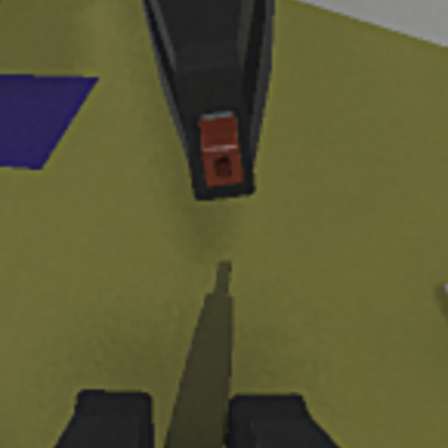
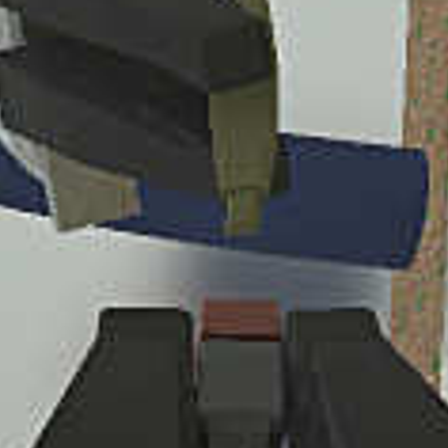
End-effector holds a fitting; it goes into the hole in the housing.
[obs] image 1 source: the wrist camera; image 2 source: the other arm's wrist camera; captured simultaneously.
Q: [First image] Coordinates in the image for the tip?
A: (224, 269)
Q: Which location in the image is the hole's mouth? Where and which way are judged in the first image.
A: (222, 167)
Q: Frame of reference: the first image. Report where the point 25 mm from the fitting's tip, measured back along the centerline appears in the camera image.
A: (201, 412)
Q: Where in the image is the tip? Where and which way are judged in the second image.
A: (241, 228)
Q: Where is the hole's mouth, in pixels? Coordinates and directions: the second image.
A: (239, 322)
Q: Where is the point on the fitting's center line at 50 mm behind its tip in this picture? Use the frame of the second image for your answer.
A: (246, 55)
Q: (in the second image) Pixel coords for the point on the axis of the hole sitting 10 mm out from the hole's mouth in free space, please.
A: (240, 281)
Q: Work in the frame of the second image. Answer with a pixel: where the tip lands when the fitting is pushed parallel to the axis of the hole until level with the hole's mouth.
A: (241, 313)
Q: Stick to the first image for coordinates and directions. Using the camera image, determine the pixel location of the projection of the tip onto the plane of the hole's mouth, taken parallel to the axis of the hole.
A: (216, 168)
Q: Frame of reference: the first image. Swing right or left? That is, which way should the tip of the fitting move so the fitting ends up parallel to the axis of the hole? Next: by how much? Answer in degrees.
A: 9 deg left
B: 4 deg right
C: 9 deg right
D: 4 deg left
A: A
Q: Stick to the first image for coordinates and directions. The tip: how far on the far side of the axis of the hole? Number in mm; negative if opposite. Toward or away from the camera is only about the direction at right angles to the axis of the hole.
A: 0.1
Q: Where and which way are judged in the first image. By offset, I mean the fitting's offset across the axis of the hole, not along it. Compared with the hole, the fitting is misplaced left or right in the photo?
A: Left
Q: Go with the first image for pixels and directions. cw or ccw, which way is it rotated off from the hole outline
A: cw
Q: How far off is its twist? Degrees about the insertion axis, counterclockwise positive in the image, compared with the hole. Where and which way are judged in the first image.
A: -11
